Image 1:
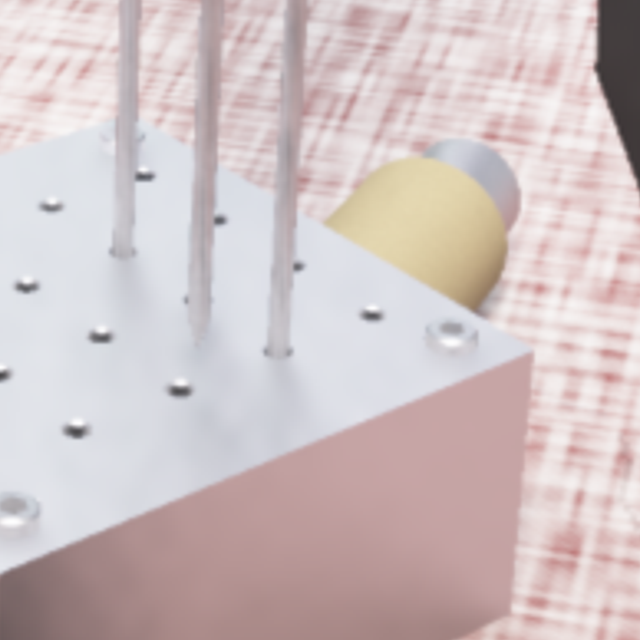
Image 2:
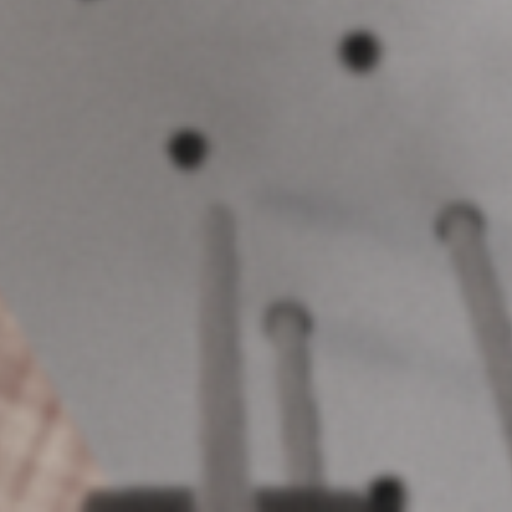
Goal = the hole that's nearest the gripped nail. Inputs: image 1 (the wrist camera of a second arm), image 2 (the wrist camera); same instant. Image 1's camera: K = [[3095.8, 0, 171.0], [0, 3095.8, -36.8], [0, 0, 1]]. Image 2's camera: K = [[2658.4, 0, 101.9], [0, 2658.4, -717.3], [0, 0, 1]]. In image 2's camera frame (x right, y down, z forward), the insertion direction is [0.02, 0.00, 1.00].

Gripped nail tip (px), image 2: [216, 201]
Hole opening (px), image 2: [187, 151]
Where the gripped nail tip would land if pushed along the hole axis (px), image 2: [214, 181]
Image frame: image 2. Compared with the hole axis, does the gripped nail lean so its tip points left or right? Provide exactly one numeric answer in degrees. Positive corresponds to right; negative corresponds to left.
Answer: +1
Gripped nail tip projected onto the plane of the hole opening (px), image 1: [196, 379]
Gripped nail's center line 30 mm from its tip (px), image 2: [223, 428]
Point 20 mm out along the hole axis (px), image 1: [187, 192]
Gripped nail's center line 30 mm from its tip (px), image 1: [210, 47]
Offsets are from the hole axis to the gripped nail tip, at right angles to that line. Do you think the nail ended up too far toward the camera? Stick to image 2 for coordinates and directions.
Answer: No
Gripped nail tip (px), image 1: [197, 347]
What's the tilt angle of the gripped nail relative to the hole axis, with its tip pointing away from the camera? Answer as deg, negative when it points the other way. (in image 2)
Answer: 0
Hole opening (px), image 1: [179, 389]
